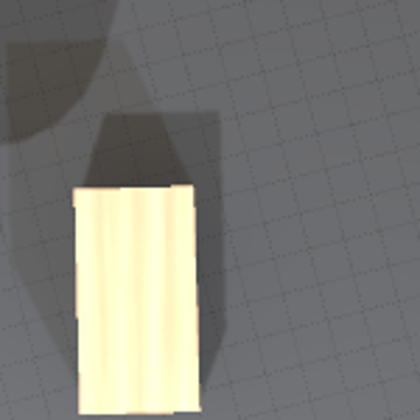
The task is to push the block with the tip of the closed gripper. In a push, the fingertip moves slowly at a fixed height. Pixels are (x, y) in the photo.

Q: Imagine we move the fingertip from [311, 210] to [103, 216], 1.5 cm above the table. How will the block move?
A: It slides, and turns counterclockwise by about 45° (seen from above).
